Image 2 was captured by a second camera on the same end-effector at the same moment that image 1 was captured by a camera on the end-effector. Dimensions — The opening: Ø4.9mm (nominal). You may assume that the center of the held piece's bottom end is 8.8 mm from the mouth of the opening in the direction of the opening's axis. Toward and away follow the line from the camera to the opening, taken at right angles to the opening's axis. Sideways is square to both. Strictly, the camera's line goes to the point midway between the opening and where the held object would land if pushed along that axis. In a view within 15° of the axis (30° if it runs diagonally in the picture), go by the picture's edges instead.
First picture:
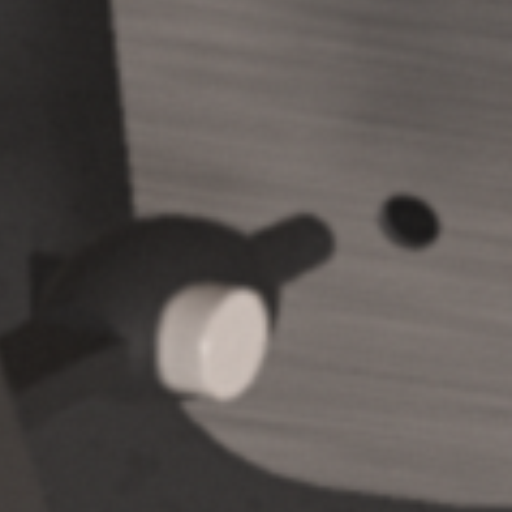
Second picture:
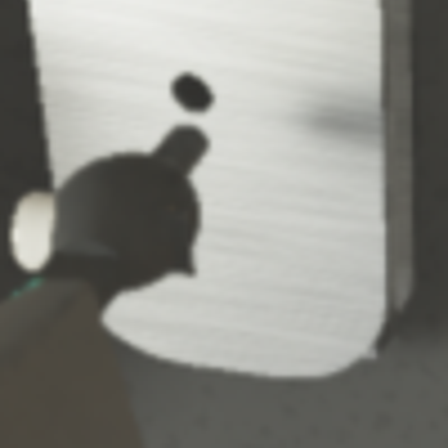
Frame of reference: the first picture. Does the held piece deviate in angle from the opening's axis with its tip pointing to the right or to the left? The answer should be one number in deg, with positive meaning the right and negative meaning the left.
11
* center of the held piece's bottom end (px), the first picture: (309, 239)
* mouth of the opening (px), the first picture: (408, 222)
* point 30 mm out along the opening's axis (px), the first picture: (238, 406)
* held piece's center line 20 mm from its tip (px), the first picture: (141, 319)
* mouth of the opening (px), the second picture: (192, 93)
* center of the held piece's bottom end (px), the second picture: (189, 139)
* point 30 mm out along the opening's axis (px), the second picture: (31, 183)
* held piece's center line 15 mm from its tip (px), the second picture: (136, 208)
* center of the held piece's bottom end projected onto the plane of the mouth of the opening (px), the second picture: (228, 115)
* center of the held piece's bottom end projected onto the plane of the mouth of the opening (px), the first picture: (356, 192)
